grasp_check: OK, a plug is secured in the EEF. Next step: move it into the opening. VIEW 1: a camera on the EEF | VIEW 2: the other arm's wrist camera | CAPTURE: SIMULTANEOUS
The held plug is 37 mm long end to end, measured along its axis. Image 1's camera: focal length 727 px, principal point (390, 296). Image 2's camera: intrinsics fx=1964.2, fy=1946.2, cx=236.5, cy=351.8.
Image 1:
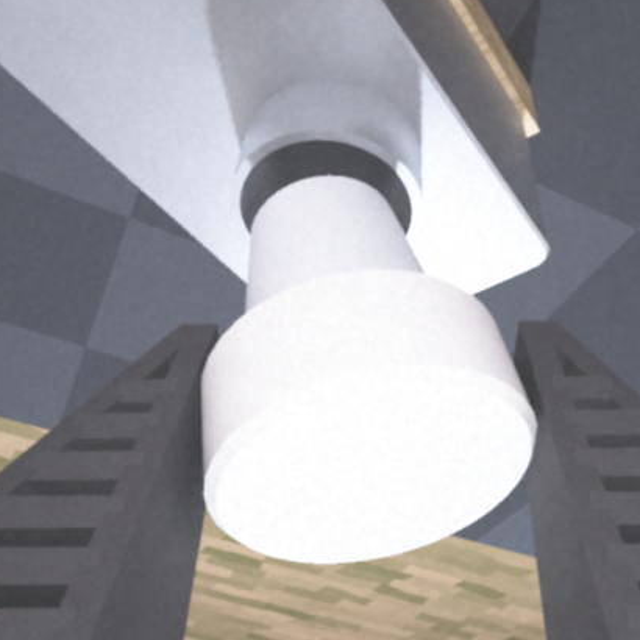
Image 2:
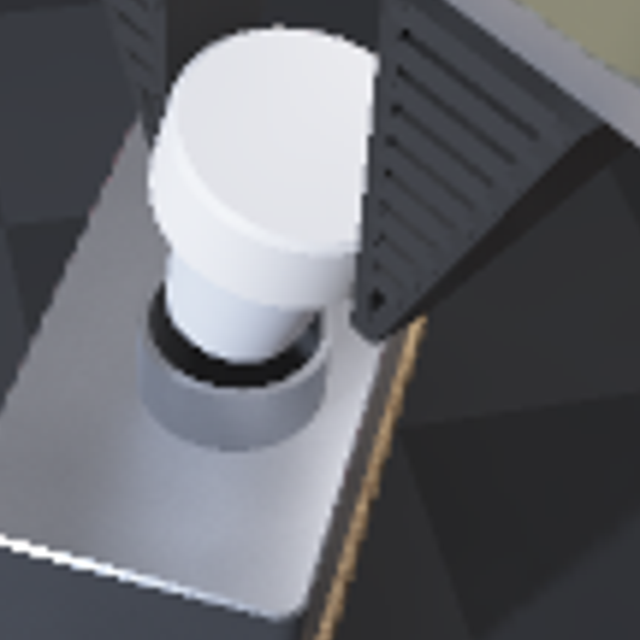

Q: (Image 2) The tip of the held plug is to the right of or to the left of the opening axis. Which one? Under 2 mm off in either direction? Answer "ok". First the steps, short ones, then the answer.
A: Leading end at (237, 298), opening at (236, 320)
Gap along the axis ≈ 4.5 mm
Pushed straight in, it lands at (235, 321)
Its miss has a component of 0.7 px to the left
Scale that way ≈ 7.7 px/mm
Offset = 0.7 / 7.7 = 0.1 mm
Final answer: ok

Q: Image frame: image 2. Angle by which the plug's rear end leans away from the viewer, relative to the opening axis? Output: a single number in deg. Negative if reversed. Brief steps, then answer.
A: Leading end at (237, 298)
30 mm back along its center line: (293, 165)
If it were straight, that would be at (253, 131)
The difference has a component of 26.0 px toward the viewer
At about 6.04 px/mm, that's 26.0 / 6.04 = 4.3 mm
Its rear end leans asin(4.3 / 30) = 8° that way, so its leading end points away from the viewer
Final answer: -8

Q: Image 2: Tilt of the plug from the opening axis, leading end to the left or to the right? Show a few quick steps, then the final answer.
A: Leading end at (237, 298)
30 mm back along its center line: (293, 165)
If it were straight, that would be at (253, 131)
The difference has a component of 42.8 px to the right
At about 8.64 px/mm, that's 42.8 / 8.64 = 5.0 mm
Its rear end leans asin(5.0 / 30) = 10° that way, so its leading end points to the left
Final answer: Left
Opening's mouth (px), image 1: (326, 213)
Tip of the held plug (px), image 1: (323, 236)
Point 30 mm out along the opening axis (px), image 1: (304, 397)
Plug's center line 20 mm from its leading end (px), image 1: (349, 352)
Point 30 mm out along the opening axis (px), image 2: (251, 158)
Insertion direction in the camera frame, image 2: [-0.06, 0.63, 0.77]
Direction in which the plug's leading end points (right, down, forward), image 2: [-0.21, 0.49, 0.84]
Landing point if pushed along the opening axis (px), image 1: (326, 214)
